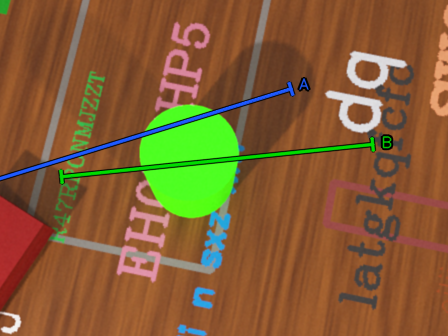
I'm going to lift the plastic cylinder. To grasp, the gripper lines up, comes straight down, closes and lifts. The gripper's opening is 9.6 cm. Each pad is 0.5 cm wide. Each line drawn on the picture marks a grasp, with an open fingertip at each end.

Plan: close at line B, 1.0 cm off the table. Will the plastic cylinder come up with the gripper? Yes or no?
Yes
